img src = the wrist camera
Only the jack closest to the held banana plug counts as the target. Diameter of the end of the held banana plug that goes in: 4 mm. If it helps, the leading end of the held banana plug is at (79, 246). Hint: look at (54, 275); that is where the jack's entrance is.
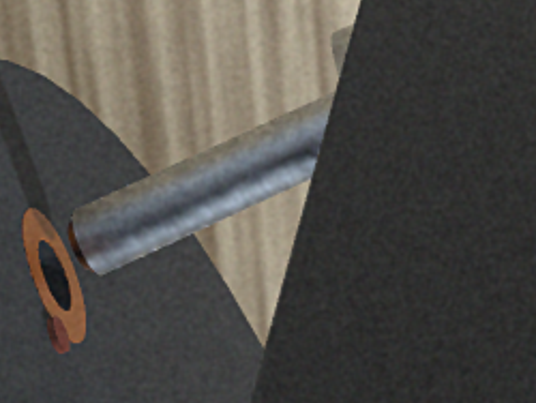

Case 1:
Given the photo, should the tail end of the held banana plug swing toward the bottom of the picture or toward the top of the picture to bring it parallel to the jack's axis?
Down
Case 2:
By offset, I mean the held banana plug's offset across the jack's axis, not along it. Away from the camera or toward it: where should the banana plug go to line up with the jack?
Toward it
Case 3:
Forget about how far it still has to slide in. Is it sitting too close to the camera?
No
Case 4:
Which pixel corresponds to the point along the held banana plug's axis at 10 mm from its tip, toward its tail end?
(240, 172)
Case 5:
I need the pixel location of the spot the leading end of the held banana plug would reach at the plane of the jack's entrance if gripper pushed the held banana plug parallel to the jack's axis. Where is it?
(58, 255)
